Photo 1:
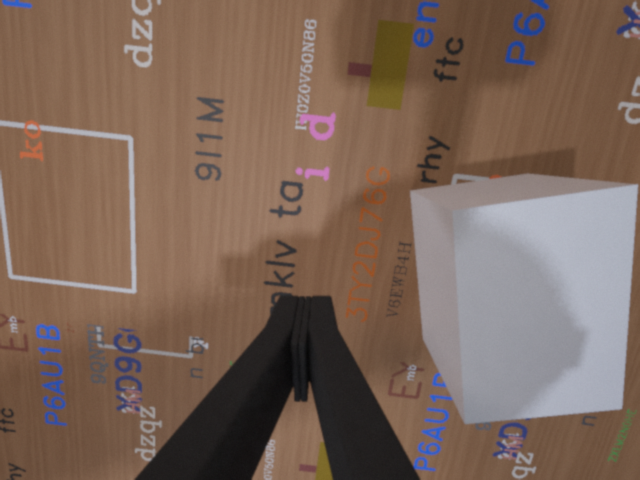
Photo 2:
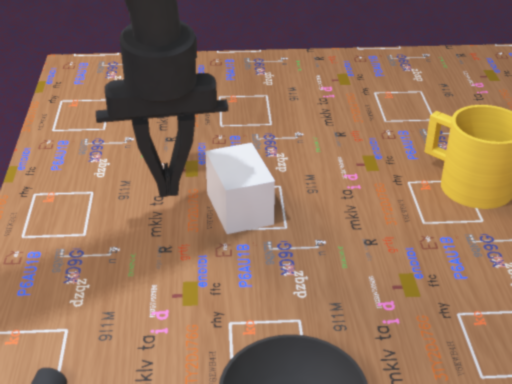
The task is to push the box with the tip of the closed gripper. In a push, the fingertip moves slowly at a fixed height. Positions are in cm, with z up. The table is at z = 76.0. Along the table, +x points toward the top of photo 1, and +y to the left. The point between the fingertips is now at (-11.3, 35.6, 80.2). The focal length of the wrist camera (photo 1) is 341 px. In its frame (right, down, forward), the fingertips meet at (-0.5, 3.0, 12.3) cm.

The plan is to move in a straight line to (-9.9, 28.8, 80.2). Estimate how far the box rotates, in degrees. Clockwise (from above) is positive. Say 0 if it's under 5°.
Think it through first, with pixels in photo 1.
The push goes from (306, 321) to (501, 288).
In photo 1, it goes mostly right.
The center of mass is at (500, 283). Projected to the push's height, it's at (519, 298).
The push's line passes above the center of mass.
Pushing right, above the center of mass, turns it clockwise.
Answer: 7
